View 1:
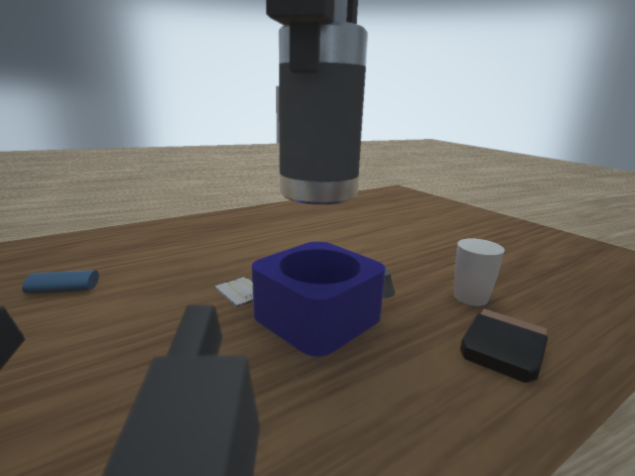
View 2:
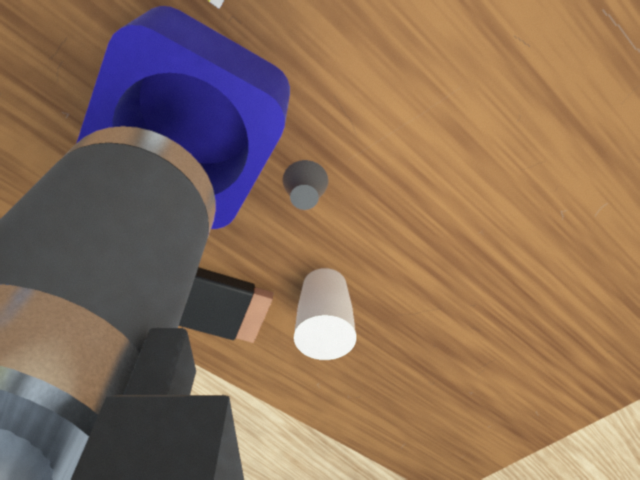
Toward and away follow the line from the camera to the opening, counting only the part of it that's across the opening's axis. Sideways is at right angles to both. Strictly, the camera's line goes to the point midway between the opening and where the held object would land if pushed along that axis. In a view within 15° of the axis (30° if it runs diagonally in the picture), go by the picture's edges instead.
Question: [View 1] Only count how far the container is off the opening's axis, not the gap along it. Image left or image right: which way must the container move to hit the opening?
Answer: Image right
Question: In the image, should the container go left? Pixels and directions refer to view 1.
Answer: No
